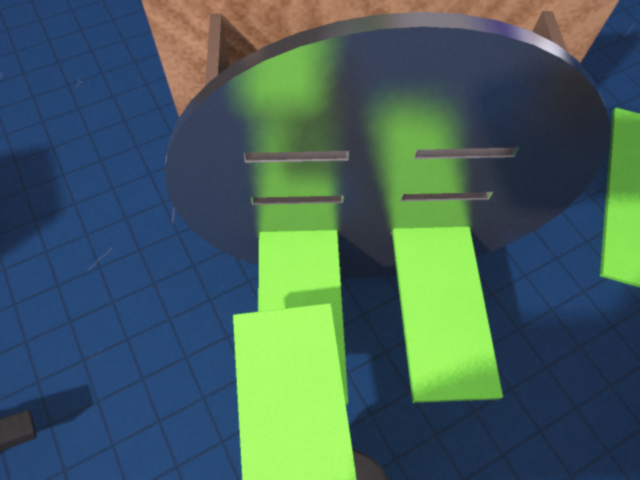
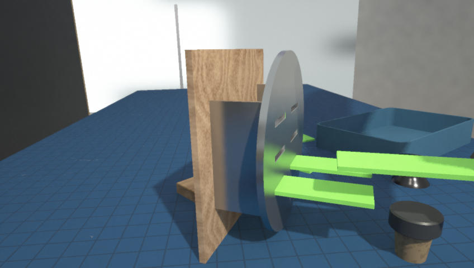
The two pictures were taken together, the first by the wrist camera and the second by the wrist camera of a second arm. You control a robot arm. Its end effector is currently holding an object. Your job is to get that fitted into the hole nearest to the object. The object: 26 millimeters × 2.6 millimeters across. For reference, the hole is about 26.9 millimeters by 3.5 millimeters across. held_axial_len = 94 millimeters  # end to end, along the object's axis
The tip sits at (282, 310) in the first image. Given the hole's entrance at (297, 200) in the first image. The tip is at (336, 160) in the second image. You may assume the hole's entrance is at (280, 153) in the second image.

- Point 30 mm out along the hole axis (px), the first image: (300, 293)
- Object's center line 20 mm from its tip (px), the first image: (290, 385)
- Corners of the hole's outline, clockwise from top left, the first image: (252, 198), (342, 196), (341, 202), (253, 204)
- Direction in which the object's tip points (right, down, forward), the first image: [-0.13, -0.88, 0.45]
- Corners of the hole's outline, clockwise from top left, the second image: (285, 144), (285, 149), (275, 162), (275, 157)
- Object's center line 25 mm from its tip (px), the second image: (383, 163)
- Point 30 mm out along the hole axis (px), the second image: (329, 157)
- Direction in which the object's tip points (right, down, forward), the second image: [-0.96, -0.05, 0.28]
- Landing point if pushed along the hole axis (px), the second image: (278, 154)
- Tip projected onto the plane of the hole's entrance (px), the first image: (281, 199)
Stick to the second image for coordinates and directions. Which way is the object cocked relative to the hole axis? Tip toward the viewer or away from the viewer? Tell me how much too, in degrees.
5° toward
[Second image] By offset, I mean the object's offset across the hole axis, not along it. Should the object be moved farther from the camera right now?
Yes
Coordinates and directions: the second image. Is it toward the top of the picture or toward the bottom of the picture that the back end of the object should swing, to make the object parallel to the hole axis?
Down
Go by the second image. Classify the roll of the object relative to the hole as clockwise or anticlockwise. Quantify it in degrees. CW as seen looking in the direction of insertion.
1° anticlockwise
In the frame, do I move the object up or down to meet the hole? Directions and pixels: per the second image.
up
